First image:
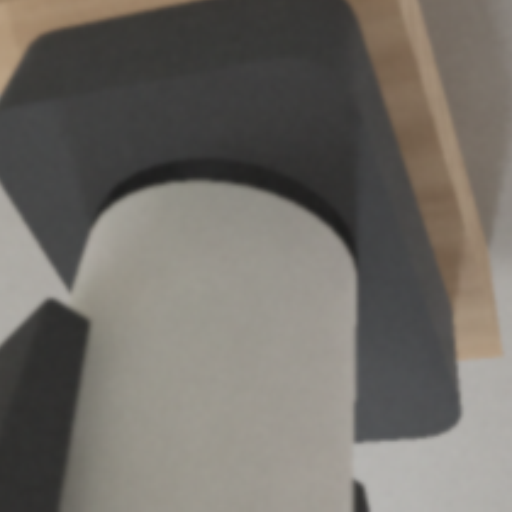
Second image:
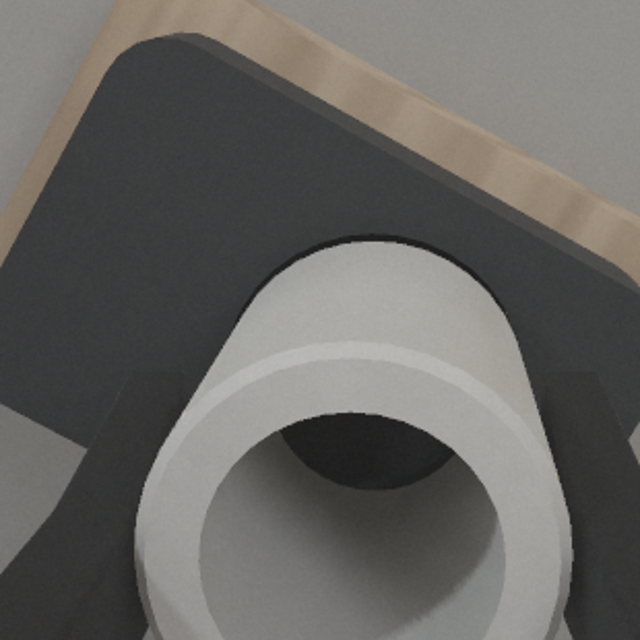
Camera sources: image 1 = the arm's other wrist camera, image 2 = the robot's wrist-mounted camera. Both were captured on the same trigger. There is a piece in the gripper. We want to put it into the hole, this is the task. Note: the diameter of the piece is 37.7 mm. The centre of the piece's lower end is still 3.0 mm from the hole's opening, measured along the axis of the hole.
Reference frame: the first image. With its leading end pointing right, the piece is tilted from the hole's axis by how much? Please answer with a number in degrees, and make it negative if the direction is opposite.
-0.7
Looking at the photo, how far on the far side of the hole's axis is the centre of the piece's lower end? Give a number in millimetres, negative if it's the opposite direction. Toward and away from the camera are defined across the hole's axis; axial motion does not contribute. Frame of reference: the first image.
-0.1
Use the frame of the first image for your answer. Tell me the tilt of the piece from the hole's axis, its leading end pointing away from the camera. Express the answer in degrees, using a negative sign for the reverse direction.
-2.7
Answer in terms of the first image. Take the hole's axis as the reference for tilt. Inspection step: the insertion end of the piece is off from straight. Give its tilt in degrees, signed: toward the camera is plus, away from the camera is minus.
2.7°
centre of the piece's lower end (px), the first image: [220, 273]
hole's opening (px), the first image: [223, 256]
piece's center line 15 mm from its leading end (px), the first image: [202, 380]
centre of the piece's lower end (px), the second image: [374, 389]
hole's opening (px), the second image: [373, 381]
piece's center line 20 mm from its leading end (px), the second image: [366, 447]
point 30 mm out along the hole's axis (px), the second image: [372, 479]
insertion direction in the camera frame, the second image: [-0.02, -0.13, 0.99]
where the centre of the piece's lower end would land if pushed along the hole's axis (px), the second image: [374, 382]
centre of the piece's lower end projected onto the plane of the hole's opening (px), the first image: [223, 255]
